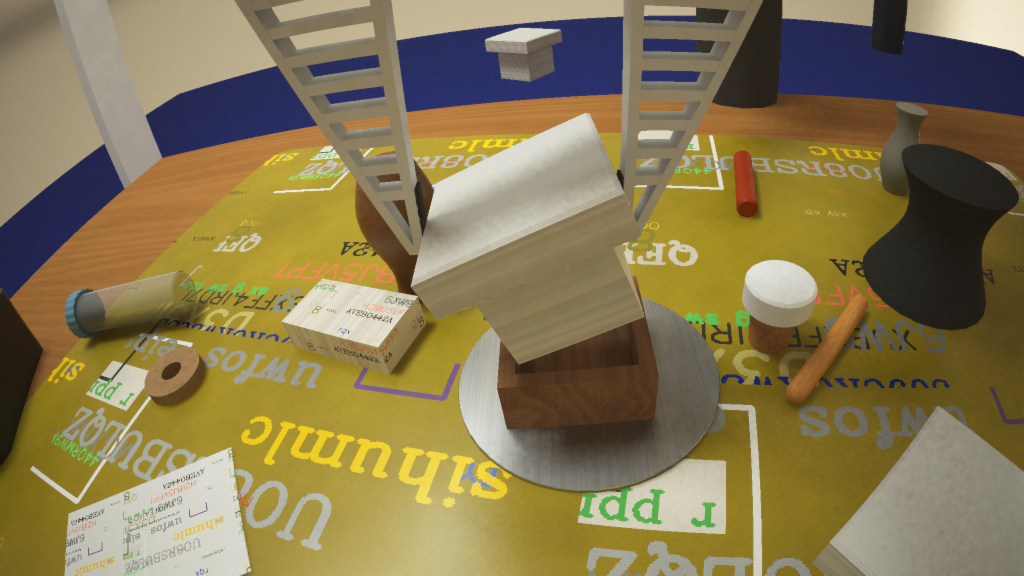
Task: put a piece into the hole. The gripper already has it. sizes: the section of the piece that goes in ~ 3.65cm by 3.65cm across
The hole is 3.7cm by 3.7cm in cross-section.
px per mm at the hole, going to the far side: 2.1
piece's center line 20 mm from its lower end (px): [544, 247]
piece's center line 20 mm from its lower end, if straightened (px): [568, 241]
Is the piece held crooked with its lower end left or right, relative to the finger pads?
right
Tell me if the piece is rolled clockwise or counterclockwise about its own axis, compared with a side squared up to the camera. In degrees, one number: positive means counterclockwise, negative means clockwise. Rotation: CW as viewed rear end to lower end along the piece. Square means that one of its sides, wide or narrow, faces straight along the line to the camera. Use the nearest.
-12
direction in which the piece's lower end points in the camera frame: [0.45, 0.71, 0.54]
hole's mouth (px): [573, 327]
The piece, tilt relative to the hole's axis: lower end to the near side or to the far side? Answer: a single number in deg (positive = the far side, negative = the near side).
0
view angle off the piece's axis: 53 deg
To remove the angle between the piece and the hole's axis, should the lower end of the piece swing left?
yes
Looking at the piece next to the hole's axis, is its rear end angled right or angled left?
left
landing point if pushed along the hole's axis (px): [576, 339]
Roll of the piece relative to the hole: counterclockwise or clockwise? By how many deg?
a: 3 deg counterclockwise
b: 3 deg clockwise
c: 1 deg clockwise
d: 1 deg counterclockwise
a
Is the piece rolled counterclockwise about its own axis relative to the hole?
yes
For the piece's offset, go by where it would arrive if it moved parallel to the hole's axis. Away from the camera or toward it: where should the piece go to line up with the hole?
Away from it
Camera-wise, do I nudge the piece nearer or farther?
farther
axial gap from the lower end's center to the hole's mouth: 16.6 mm
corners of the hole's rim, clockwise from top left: [518, 294], [624, 286], [639, 364], [514, 374]
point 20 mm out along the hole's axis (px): [569, 277]
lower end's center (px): [573, 298]
